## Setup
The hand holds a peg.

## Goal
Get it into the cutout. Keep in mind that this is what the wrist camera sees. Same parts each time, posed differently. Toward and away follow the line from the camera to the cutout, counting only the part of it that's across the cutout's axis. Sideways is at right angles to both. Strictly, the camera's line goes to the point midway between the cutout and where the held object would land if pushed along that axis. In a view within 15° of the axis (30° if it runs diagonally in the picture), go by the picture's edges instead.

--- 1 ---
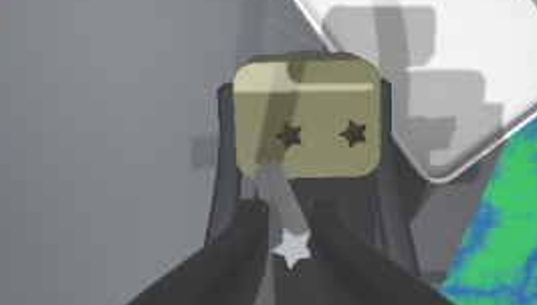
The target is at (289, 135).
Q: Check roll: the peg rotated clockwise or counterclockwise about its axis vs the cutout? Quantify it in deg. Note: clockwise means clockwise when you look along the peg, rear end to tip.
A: 6° counterclockwise

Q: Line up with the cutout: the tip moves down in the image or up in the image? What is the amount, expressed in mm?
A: 9.9 mm up

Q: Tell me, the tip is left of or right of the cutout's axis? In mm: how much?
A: 6.7 mm left

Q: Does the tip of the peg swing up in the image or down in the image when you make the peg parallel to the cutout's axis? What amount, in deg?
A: 2° up
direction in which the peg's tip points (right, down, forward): [-0.07, -0.19, 0.98]

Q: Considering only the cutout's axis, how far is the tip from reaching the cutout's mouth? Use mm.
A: Hard to tell from nearly end-on: about 0 to 20 mm. A look from the side would help.

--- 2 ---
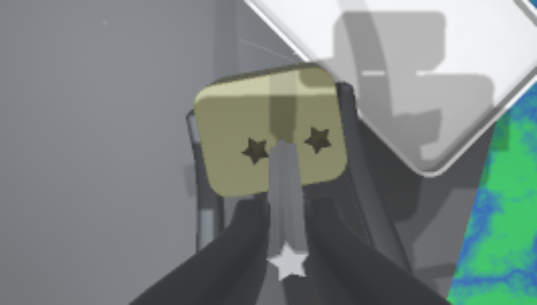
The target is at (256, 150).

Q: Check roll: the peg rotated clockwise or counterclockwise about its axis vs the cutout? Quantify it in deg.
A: 18° clockwise

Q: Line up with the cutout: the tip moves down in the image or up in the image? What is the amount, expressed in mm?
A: 1.2 mm down

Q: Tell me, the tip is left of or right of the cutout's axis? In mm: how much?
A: 8.5 mm right

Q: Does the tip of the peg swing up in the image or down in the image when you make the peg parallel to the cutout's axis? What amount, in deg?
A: 6° down
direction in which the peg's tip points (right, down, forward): [0.00, -0.30, 0.95]

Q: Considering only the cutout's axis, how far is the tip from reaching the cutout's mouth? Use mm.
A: Hard to tell from nearly end-on: about 2 to 24 mm. A look from the side would help.

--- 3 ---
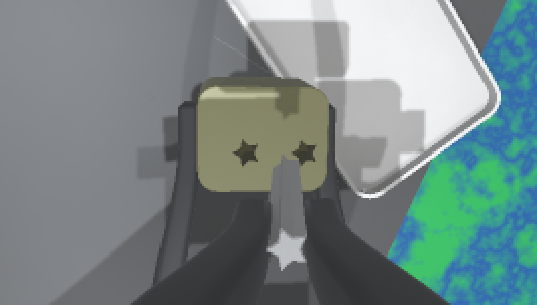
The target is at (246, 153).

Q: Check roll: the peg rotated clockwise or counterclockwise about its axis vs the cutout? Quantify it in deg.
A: 2° counterclockwise

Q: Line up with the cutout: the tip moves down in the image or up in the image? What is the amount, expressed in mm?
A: 0.2 mm up

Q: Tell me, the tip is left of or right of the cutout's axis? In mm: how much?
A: 11.0 mm right

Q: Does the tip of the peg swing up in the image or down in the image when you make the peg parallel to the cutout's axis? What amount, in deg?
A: 1° up
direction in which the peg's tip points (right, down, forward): [0.01, -0.20, 0.98]

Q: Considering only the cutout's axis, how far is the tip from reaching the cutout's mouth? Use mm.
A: Hard to tell from nearly end-on: about 20 to 43 mm. A look from the side would help.

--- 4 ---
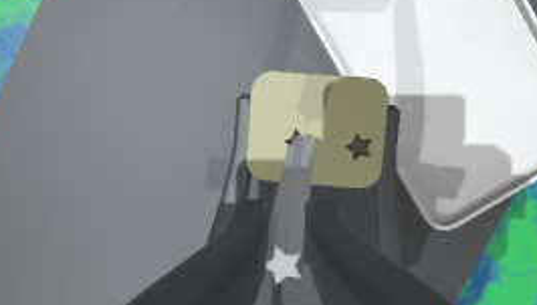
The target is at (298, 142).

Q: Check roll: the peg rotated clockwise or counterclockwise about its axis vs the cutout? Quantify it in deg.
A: 4° counterclockwise

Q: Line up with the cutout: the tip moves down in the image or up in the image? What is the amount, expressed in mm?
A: 0.4 mm down

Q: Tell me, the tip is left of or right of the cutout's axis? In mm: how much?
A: 1.6 mm right

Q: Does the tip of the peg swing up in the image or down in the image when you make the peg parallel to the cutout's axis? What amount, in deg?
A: 11° down
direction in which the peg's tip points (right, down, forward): [0.09, -0.32, 0.94]

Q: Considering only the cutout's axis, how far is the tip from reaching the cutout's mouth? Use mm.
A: Hard to tell from nearly end-on: about 12 to 34 mm. A look from the side would help.

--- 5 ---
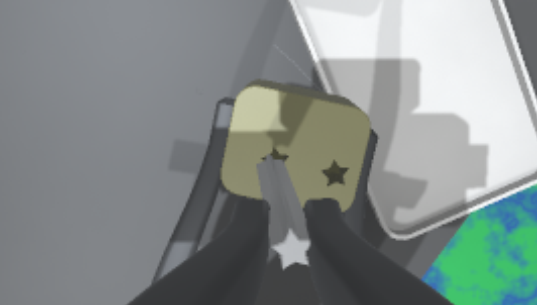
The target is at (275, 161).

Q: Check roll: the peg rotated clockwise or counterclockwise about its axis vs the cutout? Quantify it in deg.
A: 2° counterclockwise

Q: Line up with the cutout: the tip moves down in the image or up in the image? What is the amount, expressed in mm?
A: 0.6 mm down

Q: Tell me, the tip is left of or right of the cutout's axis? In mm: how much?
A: 1.5 mm left

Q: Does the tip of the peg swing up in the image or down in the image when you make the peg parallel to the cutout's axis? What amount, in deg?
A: 1° down
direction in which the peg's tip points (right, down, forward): [-0.06, -0.21, 0.98]

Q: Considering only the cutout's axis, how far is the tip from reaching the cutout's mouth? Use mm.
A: Hard to tell from nearly end-on: about 8 to 30 mm. A look from the side would help.

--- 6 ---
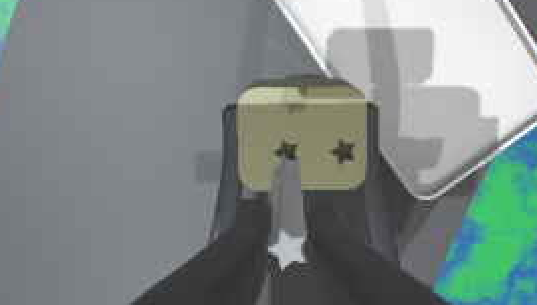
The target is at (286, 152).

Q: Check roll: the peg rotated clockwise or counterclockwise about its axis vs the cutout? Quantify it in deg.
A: 0°

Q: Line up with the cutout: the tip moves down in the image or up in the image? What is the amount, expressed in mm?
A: 0.0 mm

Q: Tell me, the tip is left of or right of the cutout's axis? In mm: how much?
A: 0.0 mm

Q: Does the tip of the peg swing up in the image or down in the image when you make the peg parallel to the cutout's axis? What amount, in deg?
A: 0°
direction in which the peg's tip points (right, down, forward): [0.01, -0.20, 0.98]

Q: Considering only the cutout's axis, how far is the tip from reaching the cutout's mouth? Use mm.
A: Hard to tell from nearly end-on: about 22 to 46 mm. A look from the side would help.

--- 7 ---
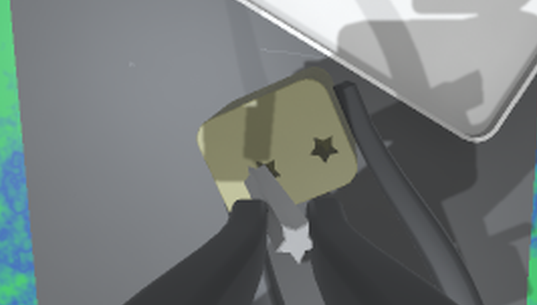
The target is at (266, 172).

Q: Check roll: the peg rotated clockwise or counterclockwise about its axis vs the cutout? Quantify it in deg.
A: 1° clockwise

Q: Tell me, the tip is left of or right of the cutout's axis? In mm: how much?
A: 2.0 mm left

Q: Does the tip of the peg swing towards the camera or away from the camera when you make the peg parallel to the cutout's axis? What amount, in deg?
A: 11° towards
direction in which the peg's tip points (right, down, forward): [-0.12, -0.15, 0.98]
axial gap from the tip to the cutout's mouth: 7.8 mm

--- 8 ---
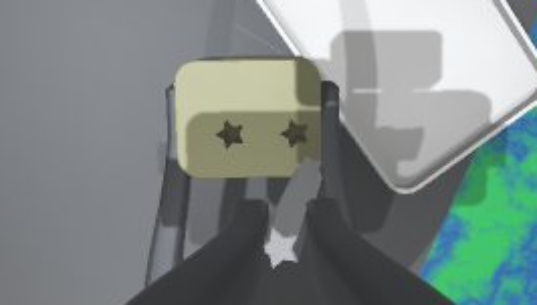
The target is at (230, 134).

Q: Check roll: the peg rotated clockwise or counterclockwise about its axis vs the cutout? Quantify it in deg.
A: 0°

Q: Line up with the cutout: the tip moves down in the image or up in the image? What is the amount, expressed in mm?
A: 9.9 mm up

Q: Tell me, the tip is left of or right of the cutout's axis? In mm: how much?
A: 24.4 mm right

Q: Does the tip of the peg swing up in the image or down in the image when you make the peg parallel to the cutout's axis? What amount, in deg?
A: 0°
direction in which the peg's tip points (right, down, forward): [0.13, -0.19, 0.97]

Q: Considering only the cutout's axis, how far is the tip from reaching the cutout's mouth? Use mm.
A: Hard to tell from nearly end-on: about 0 to 20 mm. A look from the side would help.
